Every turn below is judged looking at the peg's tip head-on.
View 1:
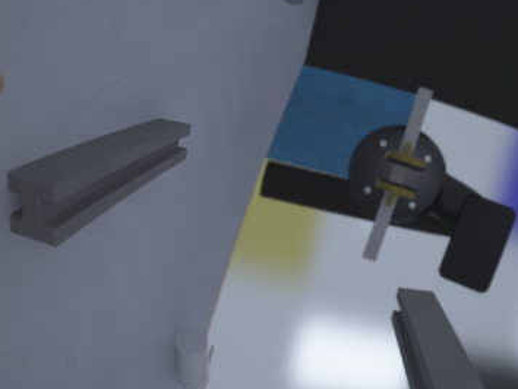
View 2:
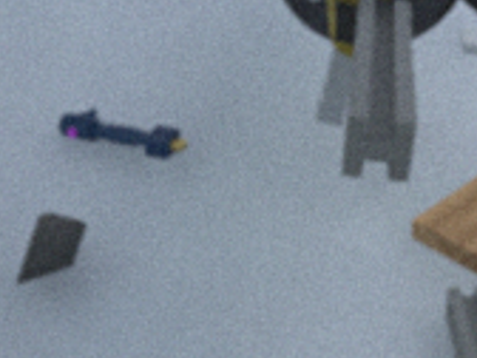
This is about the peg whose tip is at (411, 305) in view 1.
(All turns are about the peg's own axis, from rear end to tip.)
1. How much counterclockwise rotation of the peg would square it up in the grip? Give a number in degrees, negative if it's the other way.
-8.9
